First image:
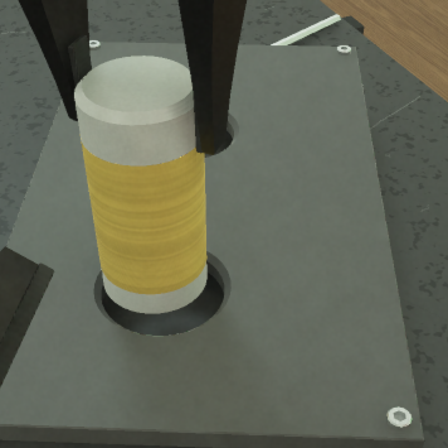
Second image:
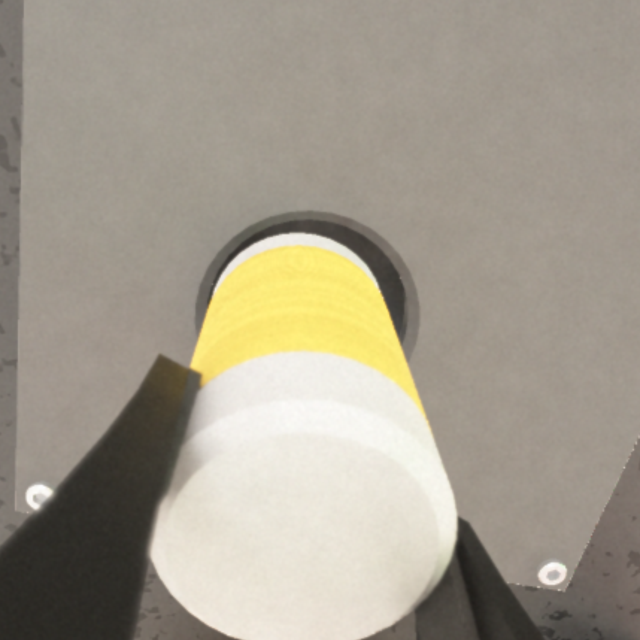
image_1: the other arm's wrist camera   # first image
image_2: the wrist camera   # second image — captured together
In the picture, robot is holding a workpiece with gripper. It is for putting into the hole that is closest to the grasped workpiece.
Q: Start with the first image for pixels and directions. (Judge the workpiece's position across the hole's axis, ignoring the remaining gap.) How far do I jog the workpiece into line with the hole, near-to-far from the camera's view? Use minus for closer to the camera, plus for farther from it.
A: -1.7 mm
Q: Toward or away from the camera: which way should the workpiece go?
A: Toward the camera
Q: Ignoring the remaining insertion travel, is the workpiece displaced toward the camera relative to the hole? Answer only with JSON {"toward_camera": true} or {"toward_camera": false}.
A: {"toward_camera": false}
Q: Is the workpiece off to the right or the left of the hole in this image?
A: The left
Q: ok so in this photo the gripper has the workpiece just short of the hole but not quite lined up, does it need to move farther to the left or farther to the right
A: farther to the right
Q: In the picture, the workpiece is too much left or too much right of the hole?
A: Too much left
